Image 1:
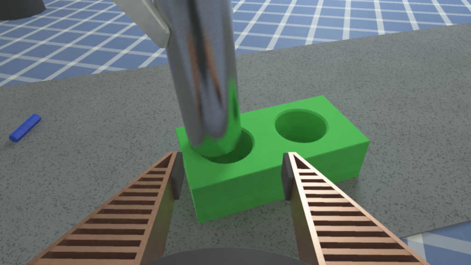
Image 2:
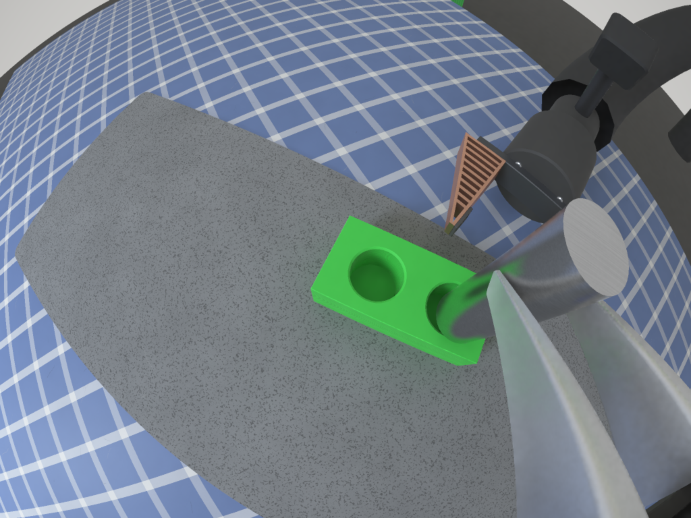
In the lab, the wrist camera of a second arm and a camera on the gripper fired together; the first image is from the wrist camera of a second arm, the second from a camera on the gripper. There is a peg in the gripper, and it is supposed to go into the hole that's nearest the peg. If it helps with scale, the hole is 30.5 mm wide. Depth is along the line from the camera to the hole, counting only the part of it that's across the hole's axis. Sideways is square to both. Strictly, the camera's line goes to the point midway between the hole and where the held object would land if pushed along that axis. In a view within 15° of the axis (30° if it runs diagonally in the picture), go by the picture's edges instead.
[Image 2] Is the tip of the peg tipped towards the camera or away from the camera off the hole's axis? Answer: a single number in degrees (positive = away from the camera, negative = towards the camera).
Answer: -2.6

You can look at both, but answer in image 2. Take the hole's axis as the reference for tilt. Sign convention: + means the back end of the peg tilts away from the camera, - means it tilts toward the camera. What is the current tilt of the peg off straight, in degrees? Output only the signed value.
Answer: +2.6

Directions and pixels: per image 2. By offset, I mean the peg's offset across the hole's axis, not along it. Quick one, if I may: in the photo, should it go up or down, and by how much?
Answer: Up, 6.2 mm

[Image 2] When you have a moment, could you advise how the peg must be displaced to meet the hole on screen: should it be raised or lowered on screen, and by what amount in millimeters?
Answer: Raised, 6.2 mm

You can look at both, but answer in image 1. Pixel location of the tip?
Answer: [214, 136]

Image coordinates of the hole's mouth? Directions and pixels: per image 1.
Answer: [225, 142]

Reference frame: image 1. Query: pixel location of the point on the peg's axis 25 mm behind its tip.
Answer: [209, 100]

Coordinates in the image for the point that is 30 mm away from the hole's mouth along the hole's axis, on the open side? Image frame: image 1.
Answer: [222, 98]

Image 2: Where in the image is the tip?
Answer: [461, 316]

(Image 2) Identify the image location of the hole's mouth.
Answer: [452, 308]

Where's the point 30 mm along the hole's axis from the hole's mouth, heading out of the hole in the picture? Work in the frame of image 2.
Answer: [475, 295]

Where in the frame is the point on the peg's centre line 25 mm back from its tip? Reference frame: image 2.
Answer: [483, 306]

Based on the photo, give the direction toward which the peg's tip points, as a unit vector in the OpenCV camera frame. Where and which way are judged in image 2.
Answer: [-0.09, 0.36, 0.93]

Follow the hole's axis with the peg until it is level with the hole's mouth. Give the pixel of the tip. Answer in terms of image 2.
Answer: [459, 317]

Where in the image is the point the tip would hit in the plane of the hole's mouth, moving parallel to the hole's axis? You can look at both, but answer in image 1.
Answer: [215, 141]

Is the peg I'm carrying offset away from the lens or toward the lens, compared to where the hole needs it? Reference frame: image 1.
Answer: It's offset away from the lens.

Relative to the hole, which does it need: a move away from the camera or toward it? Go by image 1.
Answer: toward

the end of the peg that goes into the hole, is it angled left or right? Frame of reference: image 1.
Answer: right

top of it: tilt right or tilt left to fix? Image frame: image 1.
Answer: right
